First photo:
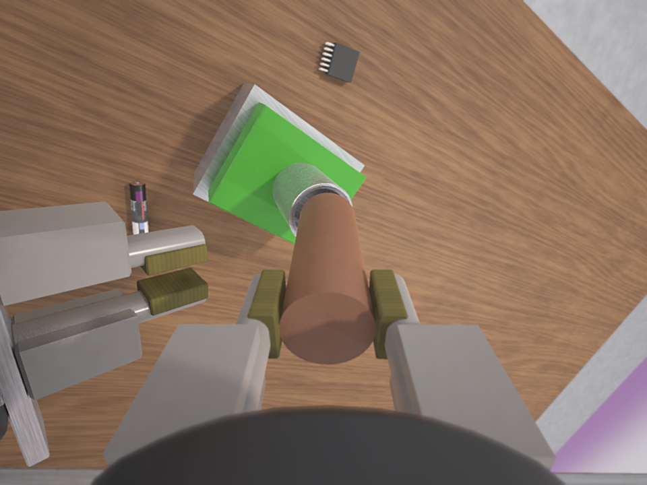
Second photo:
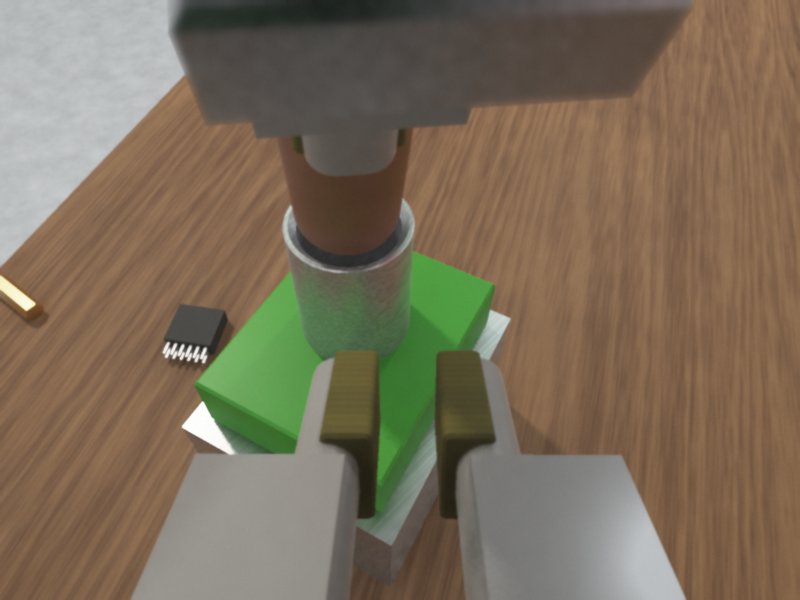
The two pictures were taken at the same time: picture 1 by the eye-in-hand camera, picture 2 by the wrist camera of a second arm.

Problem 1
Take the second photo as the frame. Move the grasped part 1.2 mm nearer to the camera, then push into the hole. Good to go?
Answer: Not yet. Tilt the grasped part's tail end 19° further from the camera, pivoting on its tip. Then make that move, and slide it straight in.
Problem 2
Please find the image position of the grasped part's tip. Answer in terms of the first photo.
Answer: (327, 219)
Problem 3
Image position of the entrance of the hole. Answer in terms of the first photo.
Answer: (322, 216)
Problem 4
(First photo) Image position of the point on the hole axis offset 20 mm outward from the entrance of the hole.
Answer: (335, 232)
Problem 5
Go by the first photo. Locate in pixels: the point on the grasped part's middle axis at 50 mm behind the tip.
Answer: (327, 274)
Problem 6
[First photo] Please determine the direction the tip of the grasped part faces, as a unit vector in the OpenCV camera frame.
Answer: [0.01, -0.48, 0.88]
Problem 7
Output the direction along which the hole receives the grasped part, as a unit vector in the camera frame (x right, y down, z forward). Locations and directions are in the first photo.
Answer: [-0.32, -0.44, 0.84]
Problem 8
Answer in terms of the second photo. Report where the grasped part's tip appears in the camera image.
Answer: (346, 205)
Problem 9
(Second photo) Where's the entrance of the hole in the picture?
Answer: (348, 221)
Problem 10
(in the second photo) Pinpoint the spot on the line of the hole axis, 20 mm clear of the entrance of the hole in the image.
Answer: (344, 162)
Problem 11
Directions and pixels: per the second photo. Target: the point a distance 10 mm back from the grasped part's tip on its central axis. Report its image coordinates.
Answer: (346, 186)
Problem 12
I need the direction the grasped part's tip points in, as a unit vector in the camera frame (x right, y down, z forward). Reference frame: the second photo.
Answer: [-0.07, 0.31, 0.95]
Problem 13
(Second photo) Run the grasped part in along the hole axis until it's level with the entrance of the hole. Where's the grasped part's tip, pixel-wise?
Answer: (347, 218)
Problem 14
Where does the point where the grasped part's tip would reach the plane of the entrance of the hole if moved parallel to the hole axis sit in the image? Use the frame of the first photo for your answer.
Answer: (324, 215)
